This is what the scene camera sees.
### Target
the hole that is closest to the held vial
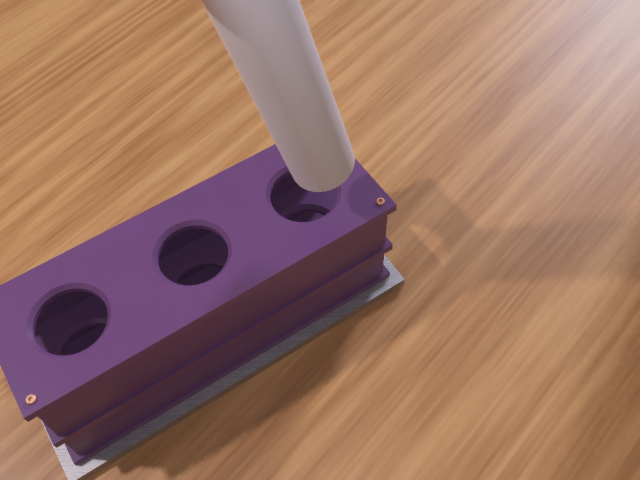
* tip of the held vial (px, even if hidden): [323, 164]
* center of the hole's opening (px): [303, 192]
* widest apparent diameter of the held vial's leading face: 59 px
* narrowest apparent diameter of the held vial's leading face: 48 px
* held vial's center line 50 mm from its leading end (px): [292, 94]
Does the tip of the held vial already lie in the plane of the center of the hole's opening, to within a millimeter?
no
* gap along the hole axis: 0.0296 m
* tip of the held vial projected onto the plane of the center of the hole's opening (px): [324, 204]
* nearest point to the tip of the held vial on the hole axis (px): [300, 152]
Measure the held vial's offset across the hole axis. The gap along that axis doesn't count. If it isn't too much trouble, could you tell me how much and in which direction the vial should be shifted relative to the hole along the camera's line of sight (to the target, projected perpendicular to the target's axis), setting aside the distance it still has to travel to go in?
8.0 mm away from the camera
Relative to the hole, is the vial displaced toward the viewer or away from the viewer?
Toward the viewer
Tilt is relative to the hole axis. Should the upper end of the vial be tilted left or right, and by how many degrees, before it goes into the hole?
Right, 12 degrees
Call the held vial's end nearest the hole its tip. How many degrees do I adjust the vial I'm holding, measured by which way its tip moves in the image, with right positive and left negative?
-12°
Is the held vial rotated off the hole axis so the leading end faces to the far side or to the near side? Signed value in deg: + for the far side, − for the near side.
5
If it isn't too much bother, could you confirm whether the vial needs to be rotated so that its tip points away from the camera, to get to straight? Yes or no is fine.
No
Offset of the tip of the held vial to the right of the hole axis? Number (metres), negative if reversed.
0.0099
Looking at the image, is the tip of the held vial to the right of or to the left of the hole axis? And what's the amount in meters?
right, 0.0099 m
